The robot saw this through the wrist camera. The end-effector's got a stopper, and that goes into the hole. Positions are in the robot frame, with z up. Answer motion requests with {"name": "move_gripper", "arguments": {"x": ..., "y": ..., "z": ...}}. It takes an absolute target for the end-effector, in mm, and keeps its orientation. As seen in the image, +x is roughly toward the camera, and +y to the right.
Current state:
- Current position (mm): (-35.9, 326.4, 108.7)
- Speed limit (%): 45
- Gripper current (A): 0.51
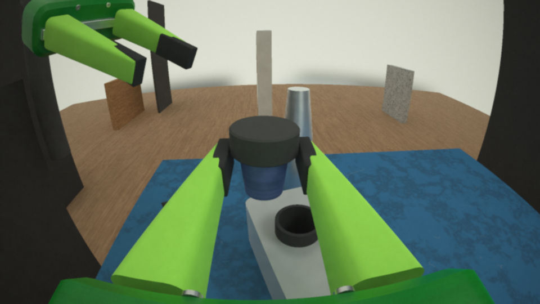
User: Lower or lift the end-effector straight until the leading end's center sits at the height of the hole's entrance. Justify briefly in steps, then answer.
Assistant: Now at (-35.9, 326.4, 108.7)
Move by (0.0, 0.0, -27.6)
x: -35.9 + 0.0 = -35.9
y: 326.4 + 0.0 = 326.4
z: 108.7 - 27.6 = 81.1
=> {"name": "move_gripper", "arguments": {"x": -35.9, "y": 326.4, "z": 81.1}}
